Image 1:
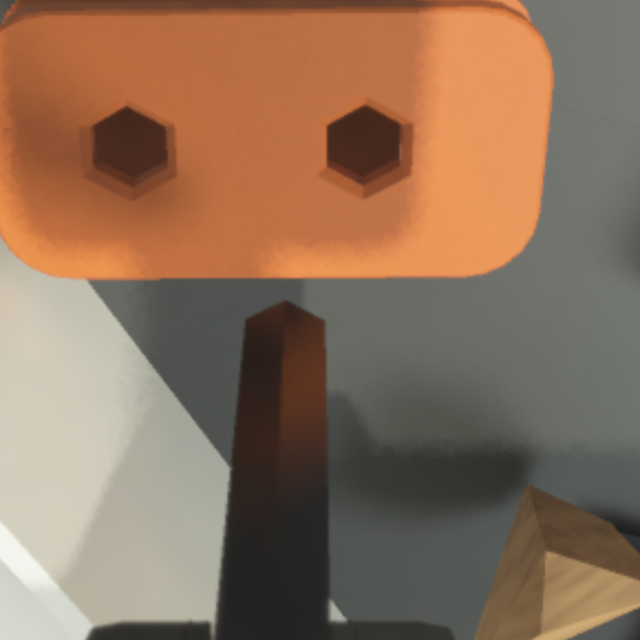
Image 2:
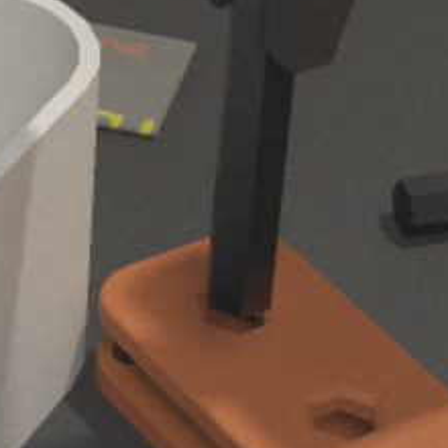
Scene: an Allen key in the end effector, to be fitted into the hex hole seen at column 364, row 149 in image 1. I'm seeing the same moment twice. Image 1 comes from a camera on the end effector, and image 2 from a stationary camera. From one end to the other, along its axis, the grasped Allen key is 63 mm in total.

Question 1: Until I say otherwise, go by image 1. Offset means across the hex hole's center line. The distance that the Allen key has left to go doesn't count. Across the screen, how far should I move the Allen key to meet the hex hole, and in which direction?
9 mm to the right

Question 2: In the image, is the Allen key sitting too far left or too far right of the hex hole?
Left

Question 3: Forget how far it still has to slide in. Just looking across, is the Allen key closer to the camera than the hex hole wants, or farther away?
farther away
